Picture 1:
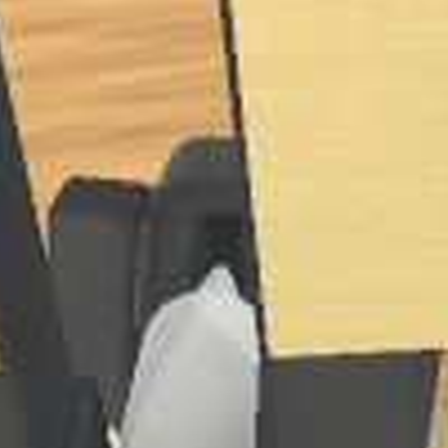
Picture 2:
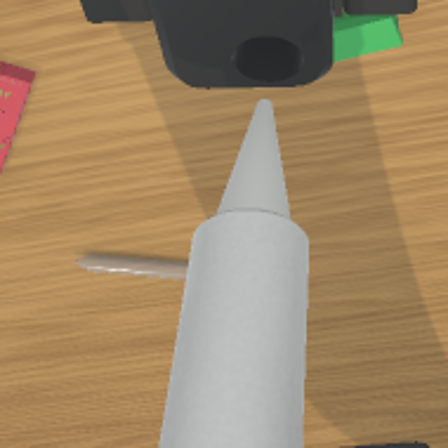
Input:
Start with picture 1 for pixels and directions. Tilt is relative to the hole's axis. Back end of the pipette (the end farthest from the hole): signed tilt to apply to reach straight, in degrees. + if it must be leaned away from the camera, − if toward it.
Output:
-3°
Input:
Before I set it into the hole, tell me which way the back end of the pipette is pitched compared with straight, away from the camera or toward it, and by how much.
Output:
Away from the camera by 3°
